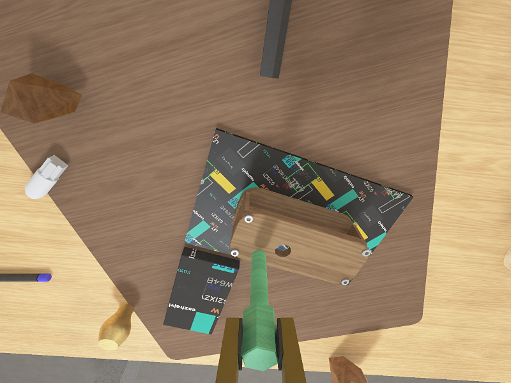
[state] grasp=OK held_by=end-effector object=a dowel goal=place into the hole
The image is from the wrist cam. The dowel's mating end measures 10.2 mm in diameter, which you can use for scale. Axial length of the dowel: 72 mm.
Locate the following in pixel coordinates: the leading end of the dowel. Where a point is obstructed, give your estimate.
(258, 254)
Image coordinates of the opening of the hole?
(283, 250)
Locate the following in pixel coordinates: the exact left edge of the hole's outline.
(275, 251)
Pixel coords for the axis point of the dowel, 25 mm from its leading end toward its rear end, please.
(259, 281)
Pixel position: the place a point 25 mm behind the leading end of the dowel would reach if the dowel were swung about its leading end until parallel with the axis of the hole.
(259, 283)
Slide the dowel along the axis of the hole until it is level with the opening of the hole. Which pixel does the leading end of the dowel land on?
(258, 249)
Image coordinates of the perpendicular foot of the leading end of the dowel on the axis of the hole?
(283, 255)
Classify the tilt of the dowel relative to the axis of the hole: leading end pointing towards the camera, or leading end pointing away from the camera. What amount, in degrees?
3° away
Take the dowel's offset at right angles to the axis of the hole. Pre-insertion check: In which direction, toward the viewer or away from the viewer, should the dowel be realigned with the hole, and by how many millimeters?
Away from the viewer, 2.7 mm
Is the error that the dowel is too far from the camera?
No
